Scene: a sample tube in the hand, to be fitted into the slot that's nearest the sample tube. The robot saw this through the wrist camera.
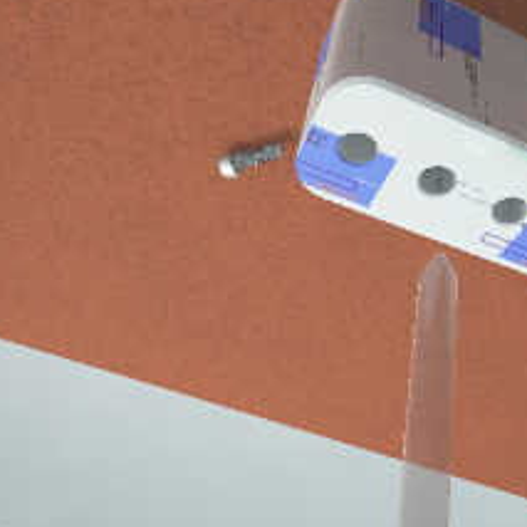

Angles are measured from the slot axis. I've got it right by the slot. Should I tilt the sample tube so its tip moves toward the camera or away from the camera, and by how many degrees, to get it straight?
Tip toward the camera, 2°
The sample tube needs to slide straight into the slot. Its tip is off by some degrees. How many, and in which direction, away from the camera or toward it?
2 degrees, away from the camera.
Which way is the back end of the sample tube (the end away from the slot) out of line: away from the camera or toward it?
Toward it
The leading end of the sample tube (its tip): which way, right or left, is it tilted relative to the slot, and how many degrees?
Right, 2°
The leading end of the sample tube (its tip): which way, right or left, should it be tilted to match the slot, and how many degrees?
Left, 2°
